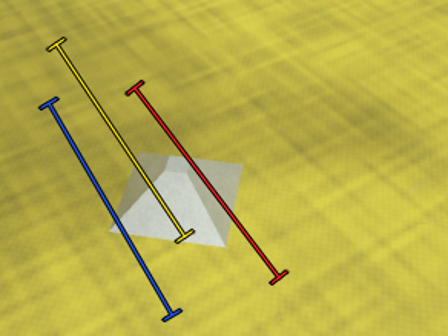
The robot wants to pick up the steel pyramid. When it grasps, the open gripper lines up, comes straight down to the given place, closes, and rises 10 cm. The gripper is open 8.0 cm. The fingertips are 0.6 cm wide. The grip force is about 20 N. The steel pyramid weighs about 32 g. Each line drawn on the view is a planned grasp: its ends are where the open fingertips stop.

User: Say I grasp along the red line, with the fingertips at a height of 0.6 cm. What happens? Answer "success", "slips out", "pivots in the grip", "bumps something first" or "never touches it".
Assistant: slips out
